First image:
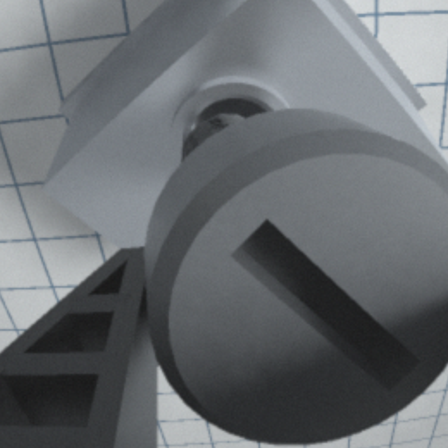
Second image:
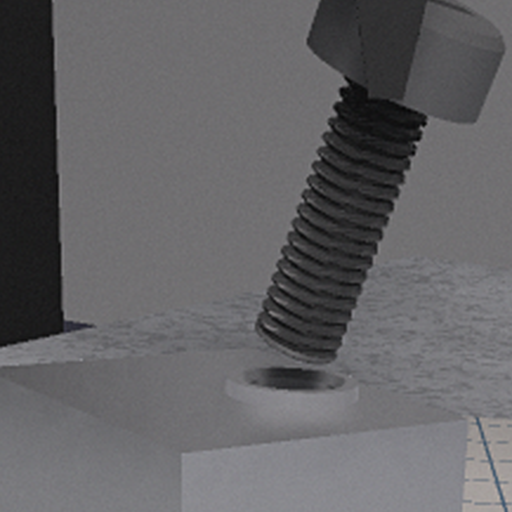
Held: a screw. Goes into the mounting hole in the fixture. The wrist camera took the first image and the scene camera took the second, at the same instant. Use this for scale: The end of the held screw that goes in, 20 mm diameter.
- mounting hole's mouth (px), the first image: (233, 140)
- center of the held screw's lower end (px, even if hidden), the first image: (224, 156)
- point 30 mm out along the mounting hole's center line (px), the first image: (238, 218)
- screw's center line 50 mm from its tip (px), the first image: (274, 229)
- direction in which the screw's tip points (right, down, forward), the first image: [-0.22, -0.22, 0.95]
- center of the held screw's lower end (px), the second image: (294, 343)
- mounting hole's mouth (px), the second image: (292, 378)
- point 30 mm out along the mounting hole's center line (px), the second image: (296, 239)
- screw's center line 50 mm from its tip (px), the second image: (375, 128)
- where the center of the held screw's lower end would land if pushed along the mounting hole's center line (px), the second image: (293, 376)
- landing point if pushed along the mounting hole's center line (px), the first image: (223, 140)

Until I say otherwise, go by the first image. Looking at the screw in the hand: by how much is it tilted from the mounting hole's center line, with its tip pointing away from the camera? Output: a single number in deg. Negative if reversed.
19.0

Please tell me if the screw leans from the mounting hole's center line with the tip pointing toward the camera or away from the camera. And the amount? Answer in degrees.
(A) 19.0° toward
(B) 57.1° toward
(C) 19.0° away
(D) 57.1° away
C

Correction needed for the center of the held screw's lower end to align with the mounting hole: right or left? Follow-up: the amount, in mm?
right, 2.4 mm

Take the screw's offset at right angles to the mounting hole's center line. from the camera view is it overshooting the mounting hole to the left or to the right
to the left

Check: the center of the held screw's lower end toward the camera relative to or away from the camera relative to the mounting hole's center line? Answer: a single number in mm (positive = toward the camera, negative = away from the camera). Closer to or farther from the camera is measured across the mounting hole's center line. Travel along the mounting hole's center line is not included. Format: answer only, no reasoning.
0.1

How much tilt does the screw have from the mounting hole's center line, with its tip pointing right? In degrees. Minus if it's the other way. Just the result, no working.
-8.3

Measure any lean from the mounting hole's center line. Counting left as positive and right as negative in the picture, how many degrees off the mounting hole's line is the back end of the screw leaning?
-8.3°
